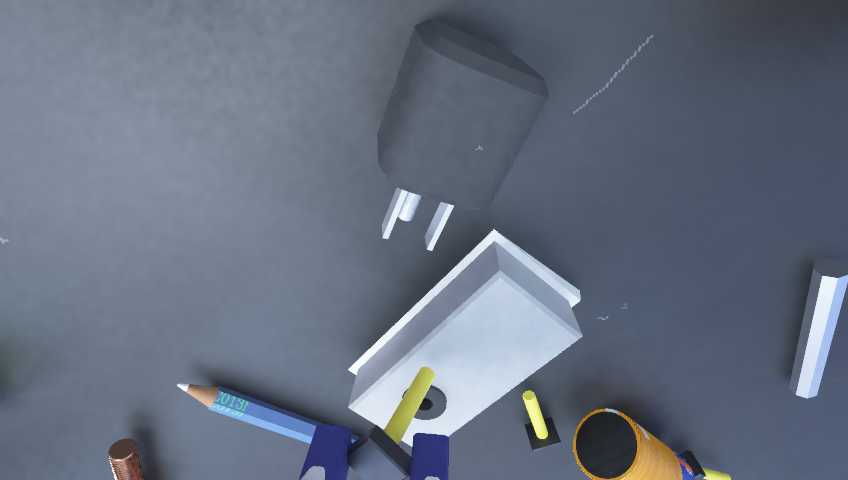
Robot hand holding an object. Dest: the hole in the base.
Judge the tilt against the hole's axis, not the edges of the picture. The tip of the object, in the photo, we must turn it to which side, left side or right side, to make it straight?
left

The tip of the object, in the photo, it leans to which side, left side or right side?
right

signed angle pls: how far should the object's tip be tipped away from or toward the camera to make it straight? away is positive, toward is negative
-2°

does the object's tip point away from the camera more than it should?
yes

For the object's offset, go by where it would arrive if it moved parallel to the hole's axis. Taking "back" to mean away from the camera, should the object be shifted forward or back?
back
